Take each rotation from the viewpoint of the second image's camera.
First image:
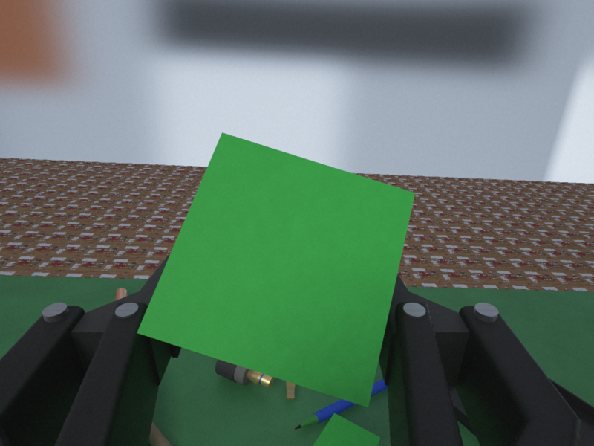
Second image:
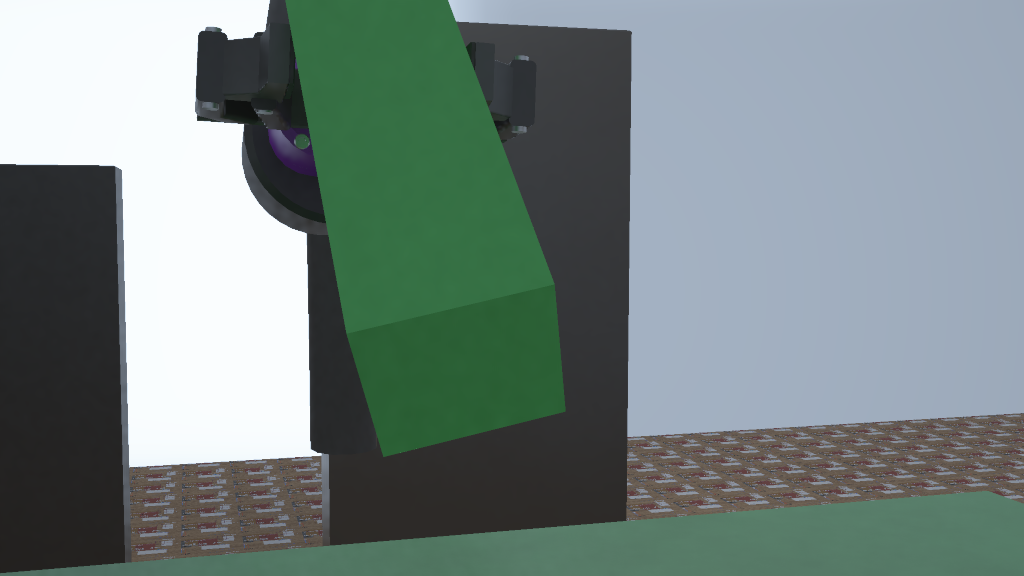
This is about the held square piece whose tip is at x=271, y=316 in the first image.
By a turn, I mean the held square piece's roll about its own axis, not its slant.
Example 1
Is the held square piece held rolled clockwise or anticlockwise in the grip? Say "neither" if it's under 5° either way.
Anticlockwise
